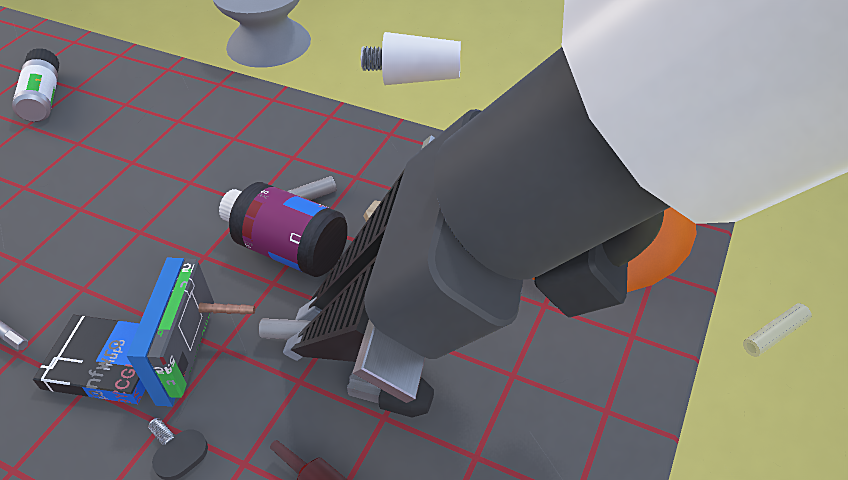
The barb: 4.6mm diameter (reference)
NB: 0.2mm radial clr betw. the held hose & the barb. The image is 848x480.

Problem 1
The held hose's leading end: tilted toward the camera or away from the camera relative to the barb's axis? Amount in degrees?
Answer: 4.8° away
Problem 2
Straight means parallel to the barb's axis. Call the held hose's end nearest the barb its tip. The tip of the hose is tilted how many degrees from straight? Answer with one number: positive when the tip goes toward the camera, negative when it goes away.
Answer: -4.8°
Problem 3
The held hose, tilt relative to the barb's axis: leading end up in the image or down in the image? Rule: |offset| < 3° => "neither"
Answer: neither
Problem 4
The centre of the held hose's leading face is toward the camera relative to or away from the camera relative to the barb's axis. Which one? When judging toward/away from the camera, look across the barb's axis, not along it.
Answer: Away
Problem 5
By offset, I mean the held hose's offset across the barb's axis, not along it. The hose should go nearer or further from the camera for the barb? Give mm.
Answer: Nearer, 8.9 mm.
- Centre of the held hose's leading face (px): (261, 328)
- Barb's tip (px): (254, 309)
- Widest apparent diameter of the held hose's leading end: 19 px
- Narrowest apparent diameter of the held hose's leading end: 7 px
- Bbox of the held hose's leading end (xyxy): [258, 318, 265, 337]
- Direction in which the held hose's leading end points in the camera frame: [-0.99, -0.03, 0.15]
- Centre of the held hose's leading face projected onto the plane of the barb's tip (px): (258, 328)
